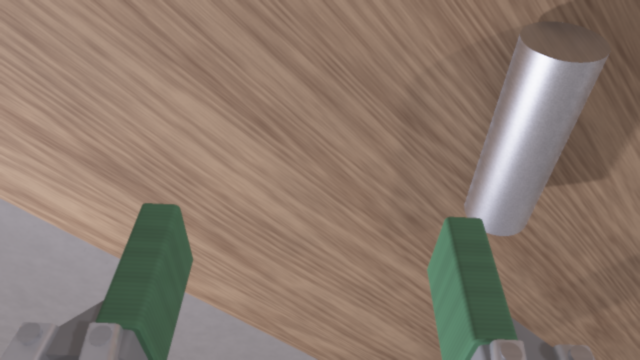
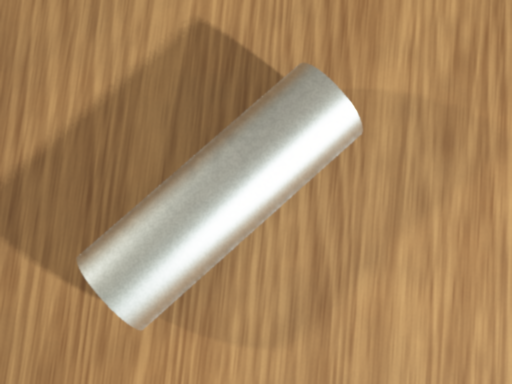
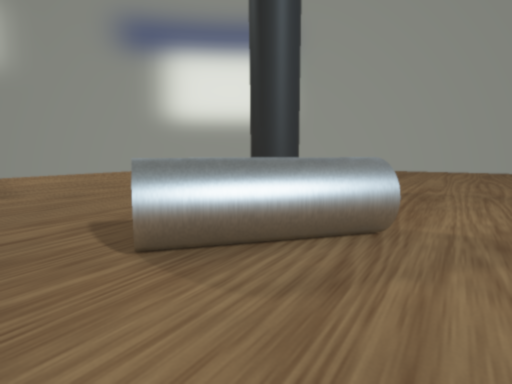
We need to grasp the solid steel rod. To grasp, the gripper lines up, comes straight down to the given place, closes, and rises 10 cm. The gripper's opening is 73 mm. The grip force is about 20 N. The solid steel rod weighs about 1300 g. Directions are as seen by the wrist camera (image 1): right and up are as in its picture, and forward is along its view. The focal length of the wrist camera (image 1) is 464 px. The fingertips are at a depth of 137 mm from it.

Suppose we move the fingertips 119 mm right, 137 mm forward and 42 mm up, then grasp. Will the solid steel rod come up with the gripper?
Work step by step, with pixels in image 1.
Open fingertips: (456, 135) and (579, 141)
Their height above the table: 15 mm
Way in: clear.
The fingers overlap it by 26 mm from their tips.
Width at the pads: 41 mm
Once gripped, the pads press on it head-on.
Weight: about 1300 g
Center of mass: (524, 140), 3 mm horizontally from the middle of where it's gripped
The pads can hold that.
Answer: Yes.

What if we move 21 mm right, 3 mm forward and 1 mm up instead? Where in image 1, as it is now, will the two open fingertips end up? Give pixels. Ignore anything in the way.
(261, 228) and (502, 239)

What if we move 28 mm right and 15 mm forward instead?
(286, 228) and (508, 238)

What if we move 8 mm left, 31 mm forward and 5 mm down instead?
(190, 238) and (392, 247)
